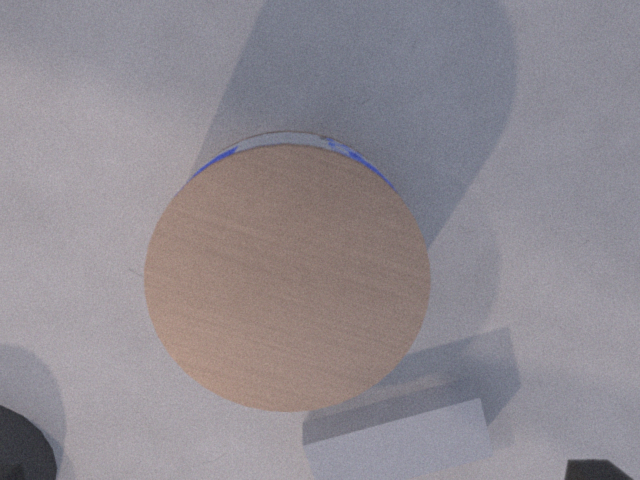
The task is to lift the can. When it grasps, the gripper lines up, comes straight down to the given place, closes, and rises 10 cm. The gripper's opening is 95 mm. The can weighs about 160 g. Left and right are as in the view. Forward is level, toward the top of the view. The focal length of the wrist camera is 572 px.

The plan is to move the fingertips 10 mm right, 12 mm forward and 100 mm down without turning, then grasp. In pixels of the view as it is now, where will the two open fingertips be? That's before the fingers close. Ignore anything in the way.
(188, 238) and (470, 240)

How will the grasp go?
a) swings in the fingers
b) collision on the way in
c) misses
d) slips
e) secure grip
b
